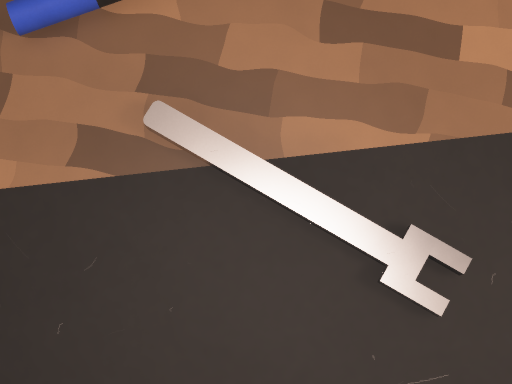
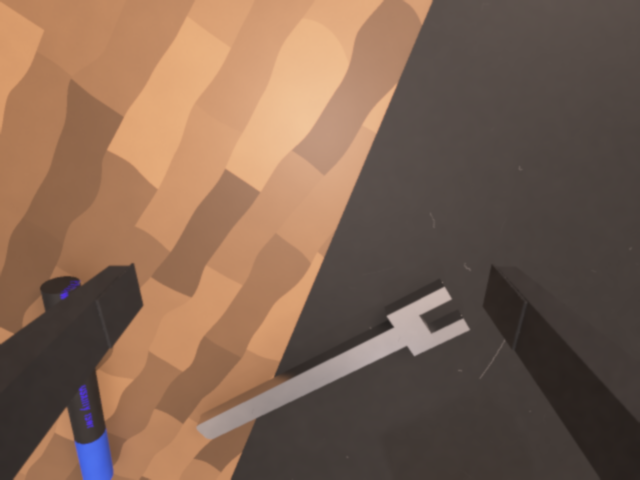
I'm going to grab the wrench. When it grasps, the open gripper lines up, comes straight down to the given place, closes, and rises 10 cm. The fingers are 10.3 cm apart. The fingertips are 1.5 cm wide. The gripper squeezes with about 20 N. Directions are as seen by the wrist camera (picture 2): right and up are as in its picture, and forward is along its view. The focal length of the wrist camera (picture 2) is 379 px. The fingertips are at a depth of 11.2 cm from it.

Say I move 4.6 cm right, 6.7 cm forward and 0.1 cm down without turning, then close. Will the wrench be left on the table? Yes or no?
Yes
